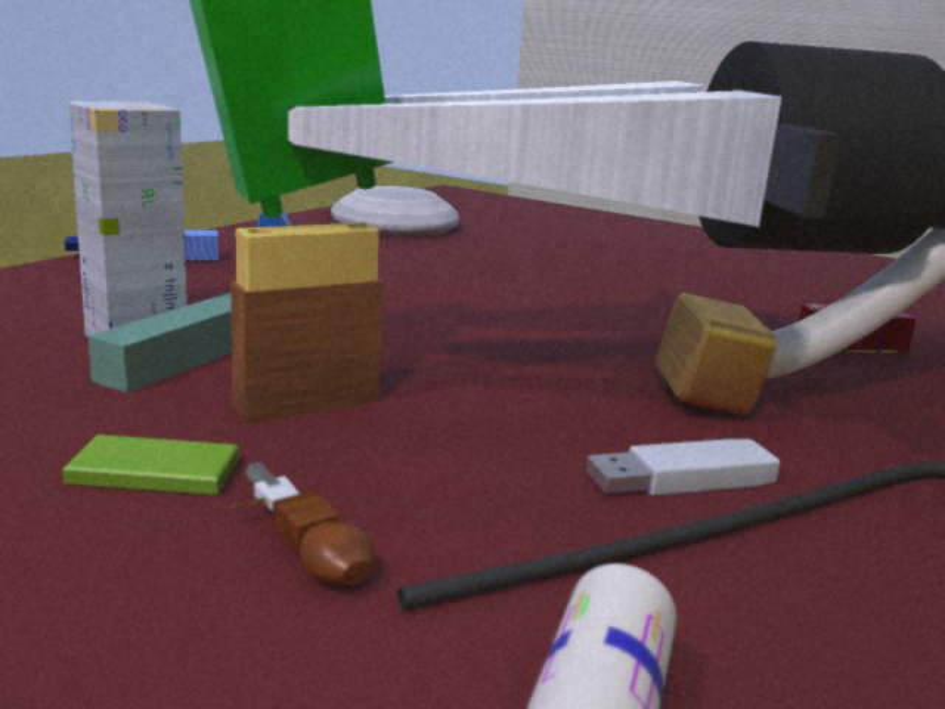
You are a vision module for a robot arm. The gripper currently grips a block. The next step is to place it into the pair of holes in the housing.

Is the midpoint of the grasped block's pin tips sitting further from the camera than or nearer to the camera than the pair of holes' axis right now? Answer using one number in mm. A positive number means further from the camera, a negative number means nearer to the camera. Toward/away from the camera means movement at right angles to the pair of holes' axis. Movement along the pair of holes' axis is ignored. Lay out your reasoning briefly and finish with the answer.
Tip at (321, 200), pair of holes at (309, 228)
Gap along the axis ≈ 6.1 mm
Pushed straight in, it lands at (321, 222)
Its miss has a component of 7.0 px further from the camera
Scale that way ≈ 0.76 px/mm
Offset = 7.0 / 0.76 = 9.2 mm
So: 9.2
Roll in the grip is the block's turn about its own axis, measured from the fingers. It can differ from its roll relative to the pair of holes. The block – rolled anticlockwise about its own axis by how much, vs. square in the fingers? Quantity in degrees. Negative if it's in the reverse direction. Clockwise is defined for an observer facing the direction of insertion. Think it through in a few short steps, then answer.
Across its tip, its midline runs from (264, 217) to (375, 184)
Square in the fingers, that would run from (261, 209) to (381, 191)
So it's rolled about 22° anticlockwise
So: 22
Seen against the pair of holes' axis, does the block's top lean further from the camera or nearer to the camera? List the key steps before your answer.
If it were straight, the block would be seen about 80° from end-on
It's seen about 69° from end-on
Its top leans 80 - 69 = 11° nearer to the camera, so its tip points further from the camera
So: Nearer
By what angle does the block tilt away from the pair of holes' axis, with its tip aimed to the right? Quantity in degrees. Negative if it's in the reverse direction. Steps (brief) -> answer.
Tip at (321, 200)
50 mm back along its center line: (284, 11)
If it were straight, that would be at (324, 7)
The difference has a component of 39.7 px to the left
At about 4.04 px/mm, that's 39.7 / 4.04 = 9.8 mm
Its top leans asin(9.8 / 50) = 11° that way, so its tip points to the right
So: 11
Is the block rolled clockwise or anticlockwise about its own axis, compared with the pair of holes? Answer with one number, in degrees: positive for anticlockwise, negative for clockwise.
-1
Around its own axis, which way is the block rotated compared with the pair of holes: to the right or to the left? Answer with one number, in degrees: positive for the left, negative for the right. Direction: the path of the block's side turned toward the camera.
1
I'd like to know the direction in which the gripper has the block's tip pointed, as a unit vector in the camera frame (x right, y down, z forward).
[0.09, 0.85, 0.52]
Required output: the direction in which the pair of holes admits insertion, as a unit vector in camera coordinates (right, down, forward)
[-0.07, 0.94, 0.32]
